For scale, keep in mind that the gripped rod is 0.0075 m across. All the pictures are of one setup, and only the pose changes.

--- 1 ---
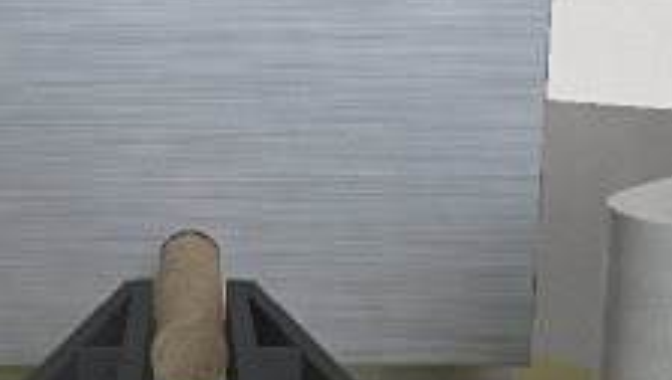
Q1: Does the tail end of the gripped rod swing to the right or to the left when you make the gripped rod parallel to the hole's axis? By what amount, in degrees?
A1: 0 degrees
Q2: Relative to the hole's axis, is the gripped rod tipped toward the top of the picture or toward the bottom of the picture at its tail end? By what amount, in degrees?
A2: 0 degrees
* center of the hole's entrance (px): [189, 260]
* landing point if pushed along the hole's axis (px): [189, 260]
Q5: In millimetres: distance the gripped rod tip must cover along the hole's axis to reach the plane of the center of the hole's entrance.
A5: Unclear when looking along the axis: about 0 to 7 mm. A side view would help.

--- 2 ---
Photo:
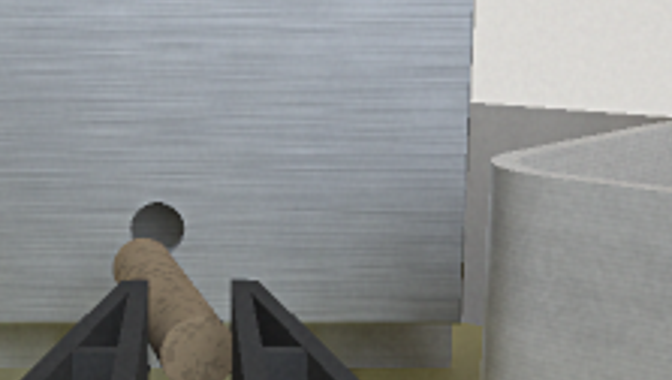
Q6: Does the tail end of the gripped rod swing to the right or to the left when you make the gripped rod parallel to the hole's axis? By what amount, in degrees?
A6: 10 degrees left
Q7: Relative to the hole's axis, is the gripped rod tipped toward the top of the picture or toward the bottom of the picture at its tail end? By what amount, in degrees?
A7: 0 degrees
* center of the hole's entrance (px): [157, 229]
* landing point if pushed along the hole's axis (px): [148, 228]
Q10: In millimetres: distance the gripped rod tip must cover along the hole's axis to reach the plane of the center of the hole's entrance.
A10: Unclear when looking along the axis: about 10 to 30 mm. A side view would help.

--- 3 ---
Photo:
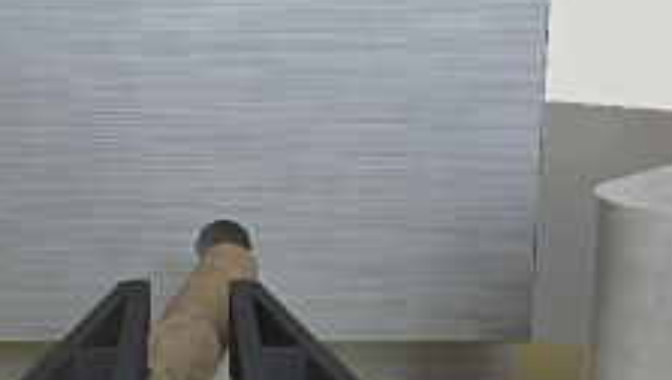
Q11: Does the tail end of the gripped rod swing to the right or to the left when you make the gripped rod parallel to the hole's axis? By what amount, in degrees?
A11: 8 degrees right
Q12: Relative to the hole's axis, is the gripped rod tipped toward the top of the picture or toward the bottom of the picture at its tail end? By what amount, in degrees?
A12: 2 degrees up
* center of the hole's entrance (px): [223, 246]
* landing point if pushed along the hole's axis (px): [223, 235]
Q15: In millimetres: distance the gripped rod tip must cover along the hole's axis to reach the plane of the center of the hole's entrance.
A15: Unclear when looking along the axis: about 7 to 27 mm. A side view would help.

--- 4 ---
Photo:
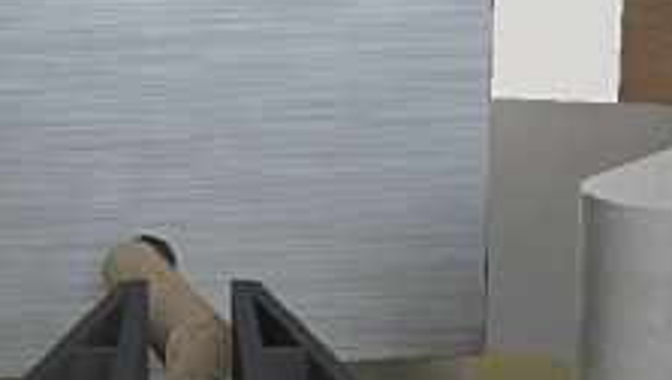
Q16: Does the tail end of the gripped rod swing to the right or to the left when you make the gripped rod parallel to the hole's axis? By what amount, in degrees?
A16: 8 degrees left
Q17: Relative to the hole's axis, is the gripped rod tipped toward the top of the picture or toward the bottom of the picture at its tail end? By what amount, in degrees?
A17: 1 degree up
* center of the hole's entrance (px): [145, 265]
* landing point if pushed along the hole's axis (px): [131, 267]
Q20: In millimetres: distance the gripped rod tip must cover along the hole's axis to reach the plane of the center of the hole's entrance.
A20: Unclear when looking along the axis: about 0 to 7 mm. A side view would help.

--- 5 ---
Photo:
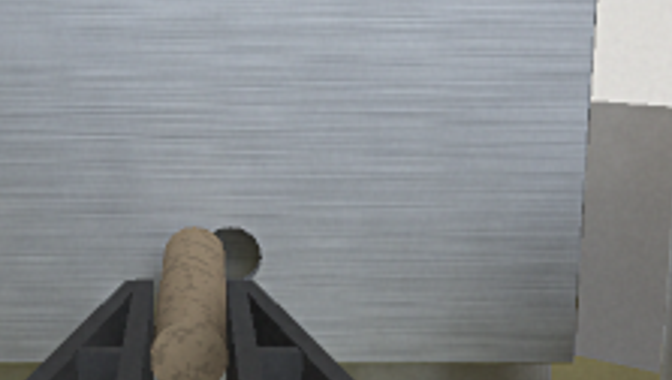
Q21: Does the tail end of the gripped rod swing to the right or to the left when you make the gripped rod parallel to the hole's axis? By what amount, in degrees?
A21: 1 degree right
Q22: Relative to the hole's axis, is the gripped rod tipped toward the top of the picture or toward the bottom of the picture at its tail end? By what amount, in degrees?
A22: 2 degrees down
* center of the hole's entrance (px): [230, 257]
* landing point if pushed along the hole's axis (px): [194, 255]
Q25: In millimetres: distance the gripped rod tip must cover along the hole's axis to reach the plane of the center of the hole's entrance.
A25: Unclear when looking along the axis: about 0 to 6 mm. A side view would help.

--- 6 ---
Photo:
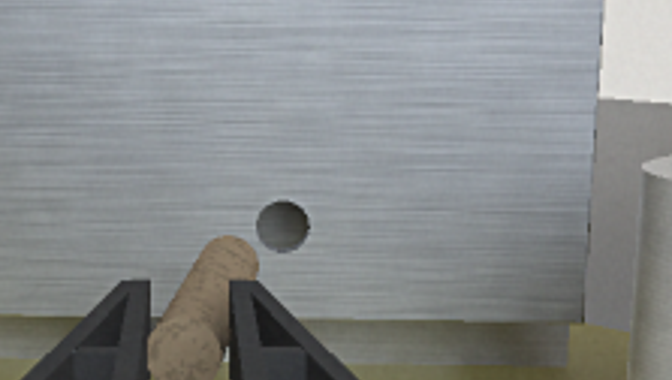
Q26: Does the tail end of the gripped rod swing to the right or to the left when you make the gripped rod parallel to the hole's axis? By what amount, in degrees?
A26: 6 degrees right
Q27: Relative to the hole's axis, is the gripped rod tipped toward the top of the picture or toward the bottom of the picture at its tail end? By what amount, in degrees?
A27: 0 degrees
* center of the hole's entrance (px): [282, 226]
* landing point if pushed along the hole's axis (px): [232, 219]
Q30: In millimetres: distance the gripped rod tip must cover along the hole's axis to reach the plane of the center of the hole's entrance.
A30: Unclear when looking along the axis: about 13 to 33 mm. A side view would help.

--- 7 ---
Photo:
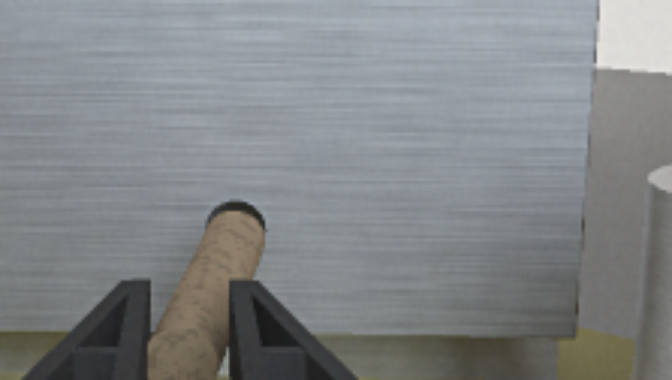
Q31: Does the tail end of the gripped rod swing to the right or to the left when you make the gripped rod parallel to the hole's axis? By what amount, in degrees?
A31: 8 degrees right
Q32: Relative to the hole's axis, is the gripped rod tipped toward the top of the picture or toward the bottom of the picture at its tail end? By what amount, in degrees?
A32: 5 degrees down
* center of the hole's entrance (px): [235, 230]
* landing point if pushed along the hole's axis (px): [235, 230]
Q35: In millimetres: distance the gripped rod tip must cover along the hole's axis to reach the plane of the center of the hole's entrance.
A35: Unclear when looking along the axis: about 0 to 10 mm. A side view would help.

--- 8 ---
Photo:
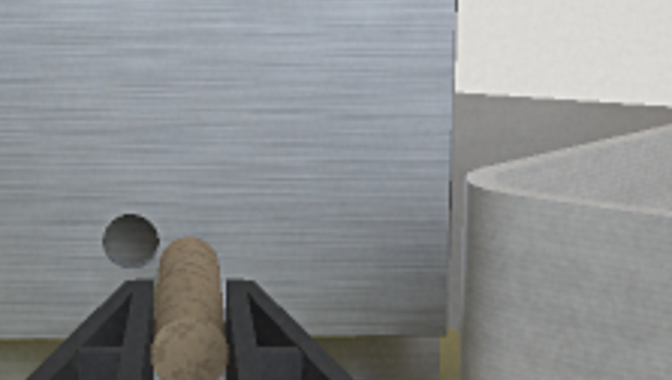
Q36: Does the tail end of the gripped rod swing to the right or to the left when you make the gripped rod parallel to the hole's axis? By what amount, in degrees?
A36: 0 degrees
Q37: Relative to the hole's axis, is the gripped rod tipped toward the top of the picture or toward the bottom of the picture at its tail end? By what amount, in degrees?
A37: 1 degree up
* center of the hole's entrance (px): [131, 241]
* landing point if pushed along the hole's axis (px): [189, 236]
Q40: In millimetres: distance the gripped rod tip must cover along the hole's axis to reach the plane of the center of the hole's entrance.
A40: Unclear when looking along the axis: about 4 to 23 mm. A side view would help.
